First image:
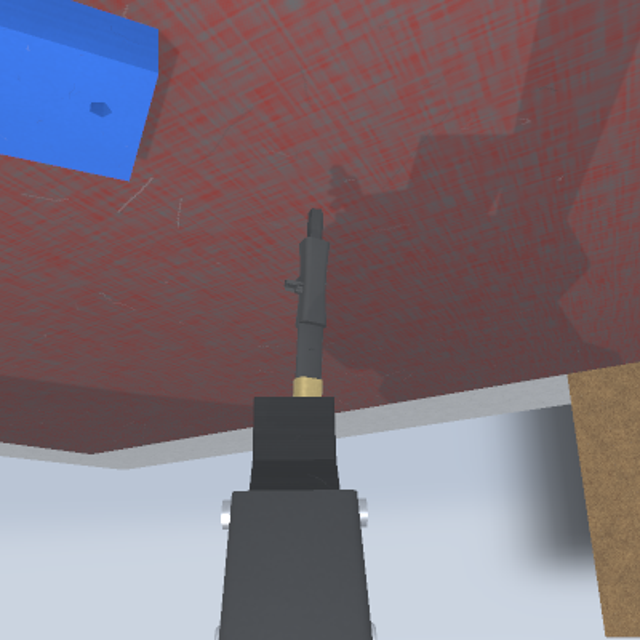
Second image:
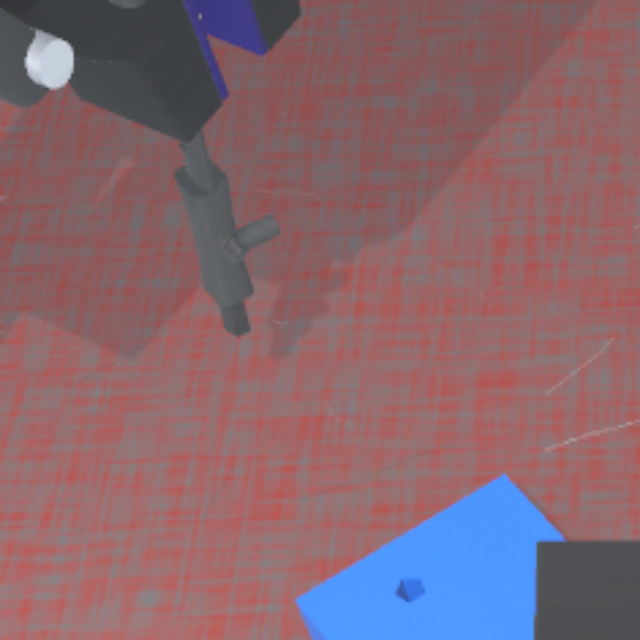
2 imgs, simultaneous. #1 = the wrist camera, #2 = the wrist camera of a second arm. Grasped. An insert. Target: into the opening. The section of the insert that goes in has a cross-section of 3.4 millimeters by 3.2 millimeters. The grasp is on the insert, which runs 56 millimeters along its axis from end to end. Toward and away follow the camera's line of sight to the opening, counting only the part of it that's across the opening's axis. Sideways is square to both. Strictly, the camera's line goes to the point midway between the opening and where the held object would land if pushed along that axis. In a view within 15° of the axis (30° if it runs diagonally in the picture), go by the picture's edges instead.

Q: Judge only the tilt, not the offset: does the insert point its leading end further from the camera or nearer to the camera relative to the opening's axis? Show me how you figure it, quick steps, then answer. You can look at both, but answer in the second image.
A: If it were straight, the insert would be seen about 47° from end-on
It's seen about 44° from end-on
Its tail end leans 47 - 44 = 3° nearer to the camera, so its leading end points further from the camera
Final answer: Further

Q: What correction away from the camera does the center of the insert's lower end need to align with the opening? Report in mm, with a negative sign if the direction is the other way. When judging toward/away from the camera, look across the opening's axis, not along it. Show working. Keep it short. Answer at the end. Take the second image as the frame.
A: The second image: leading end at (238, 327), opening at (410, 589)
The first image: leading end at (316, 211), opening at (100, 109)
Let g be the gap along the axis, d the offset away from the second image's camera, and s the offset to the right in the second image
s ≈ -9.2 mm
In the second image it looks 39.7 mm out along the axis: 0.61 g + 0.79 d + 0.03 s = 39.7
In the first image it looks 43.9 mm across the axis (right is positive): 0.93 d - 0.37 s = 43.9
Solving: g = 9.1 mm, d = 43.5 mm
Final answer: -43.5

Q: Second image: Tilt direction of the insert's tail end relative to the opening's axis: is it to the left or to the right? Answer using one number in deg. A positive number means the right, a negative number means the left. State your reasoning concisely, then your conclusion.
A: Leading end at (238, 327)
30 mm back along its center line: (194, 151)
If it were straight, that would be at (168, 147)
The difference has a component of 23.7 px to the right
At about 8.61 px/mm, that's 23.7 / 8.61 = 2.8 mm
Its tail end leans asin(2.8 / 30) = 5° that way, so its leading end points to the left
Final answer: 5
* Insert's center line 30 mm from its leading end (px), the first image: (309, 345)
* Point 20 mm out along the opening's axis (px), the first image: (99, 209)
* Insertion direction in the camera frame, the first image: [-0.06, -0.98, 0.19]
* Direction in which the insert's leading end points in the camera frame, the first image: [0.04, -0.99, 0.16]
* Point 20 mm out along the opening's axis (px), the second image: (377, 489)
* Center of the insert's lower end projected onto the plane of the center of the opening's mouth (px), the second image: (256, 373)
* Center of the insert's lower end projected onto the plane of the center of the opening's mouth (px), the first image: (313, 174)

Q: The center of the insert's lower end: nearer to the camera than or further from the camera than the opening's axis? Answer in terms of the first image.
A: Further

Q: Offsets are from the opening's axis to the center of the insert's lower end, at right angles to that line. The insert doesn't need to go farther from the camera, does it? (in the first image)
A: No, it doesn't.

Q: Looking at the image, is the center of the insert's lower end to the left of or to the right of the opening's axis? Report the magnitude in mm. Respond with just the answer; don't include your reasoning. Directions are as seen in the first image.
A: Right, 41.3 mm

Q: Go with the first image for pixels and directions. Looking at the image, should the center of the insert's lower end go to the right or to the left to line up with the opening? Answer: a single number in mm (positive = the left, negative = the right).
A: 41.3
